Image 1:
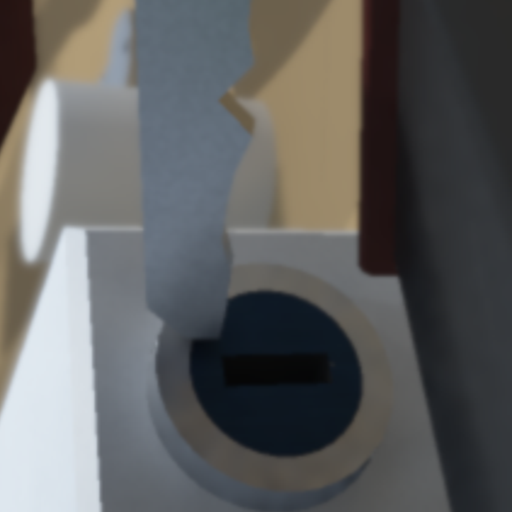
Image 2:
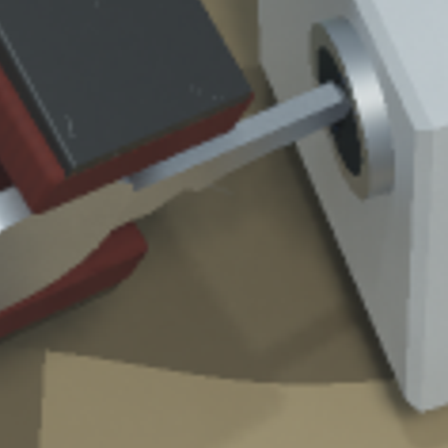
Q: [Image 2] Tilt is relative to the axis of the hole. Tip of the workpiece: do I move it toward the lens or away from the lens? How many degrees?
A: Toward the lens, 22°
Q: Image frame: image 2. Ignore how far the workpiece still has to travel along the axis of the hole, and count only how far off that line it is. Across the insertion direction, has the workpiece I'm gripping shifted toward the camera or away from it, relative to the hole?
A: It has shifted toward the camera.
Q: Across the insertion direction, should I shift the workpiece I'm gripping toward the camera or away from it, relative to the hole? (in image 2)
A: I should shift it away from the camera.
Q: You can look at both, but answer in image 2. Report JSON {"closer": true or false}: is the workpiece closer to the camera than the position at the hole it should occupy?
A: {"closer": true}
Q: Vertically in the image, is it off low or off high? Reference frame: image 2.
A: High
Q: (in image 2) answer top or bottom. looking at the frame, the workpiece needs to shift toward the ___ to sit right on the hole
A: bottom
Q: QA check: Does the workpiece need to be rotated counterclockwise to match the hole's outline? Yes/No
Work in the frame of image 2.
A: Yes
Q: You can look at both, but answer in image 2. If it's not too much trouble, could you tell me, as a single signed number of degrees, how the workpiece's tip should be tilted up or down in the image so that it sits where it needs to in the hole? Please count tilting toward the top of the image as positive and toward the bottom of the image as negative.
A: -6°
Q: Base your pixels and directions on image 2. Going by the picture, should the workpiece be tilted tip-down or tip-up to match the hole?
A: tip-down
